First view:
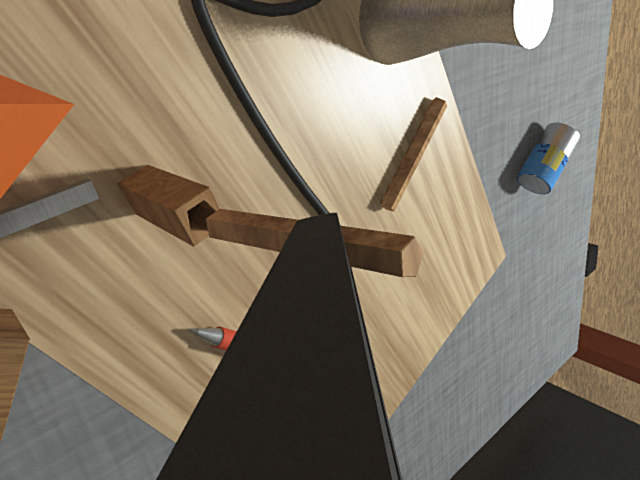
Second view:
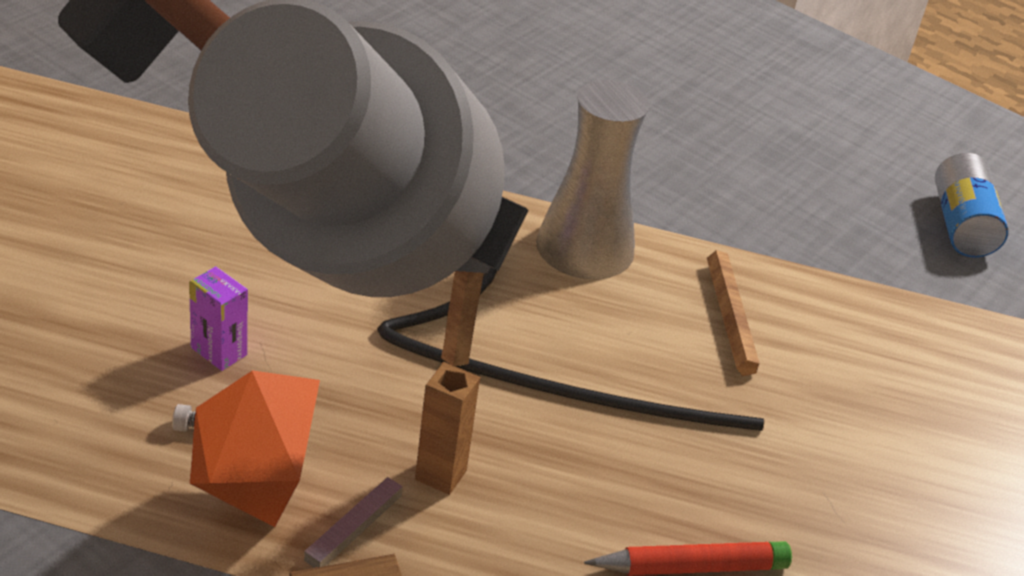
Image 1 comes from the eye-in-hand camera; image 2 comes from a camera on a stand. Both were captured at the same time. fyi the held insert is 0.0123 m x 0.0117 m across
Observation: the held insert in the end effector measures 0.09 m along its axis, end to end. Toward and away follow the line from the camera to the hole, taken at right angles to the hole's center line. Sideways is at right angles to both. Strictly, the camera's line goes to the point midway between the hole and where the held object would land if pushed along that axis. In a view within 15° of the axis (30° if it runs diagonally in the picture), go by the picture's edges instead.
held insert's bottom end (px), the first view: (217, 224)
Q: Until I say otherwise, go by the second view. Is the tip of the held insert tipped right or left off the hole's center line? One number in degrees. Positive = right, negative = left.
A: -1.4
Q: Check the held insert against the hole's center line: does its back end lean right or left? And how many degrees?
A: 1.4° right
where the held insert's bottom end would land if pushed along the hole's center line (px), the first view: (201, 217)
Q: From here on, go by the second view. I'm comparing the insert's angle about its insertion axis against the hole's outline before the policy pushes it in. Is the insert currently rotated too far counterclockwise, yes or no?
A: No.
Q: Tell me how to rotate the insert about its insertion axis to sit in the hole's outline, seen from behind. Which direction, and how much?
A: Counterclockwise, 3.4 degrees
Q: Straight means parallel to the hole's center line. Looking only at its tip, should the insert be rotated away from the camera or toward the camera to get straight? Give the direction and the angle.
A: Away from the camera, 9.5°
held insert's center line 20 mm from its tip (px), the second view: (461, 321)
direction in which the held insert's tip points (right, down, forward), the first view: [-0.74, -0.13, 0.66]
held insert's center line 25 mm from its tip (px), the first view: (259, 232)
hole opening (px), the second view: (453, 380)
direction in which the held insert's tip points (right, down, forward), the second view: [-0.15, 0.84, 0.52]
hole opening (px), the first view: (201, 217)
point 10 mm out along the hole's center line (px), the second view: (455, 364)
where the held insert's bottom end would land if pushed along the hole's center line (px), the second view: (452, 380)
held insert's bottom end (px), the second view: (455, 359)
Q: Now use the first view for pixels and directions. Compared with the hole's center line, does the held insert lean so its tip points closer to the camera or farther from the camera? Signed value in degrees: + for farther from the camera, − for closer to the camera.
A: -3.3
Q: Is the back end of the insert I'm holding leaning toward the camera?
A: No.
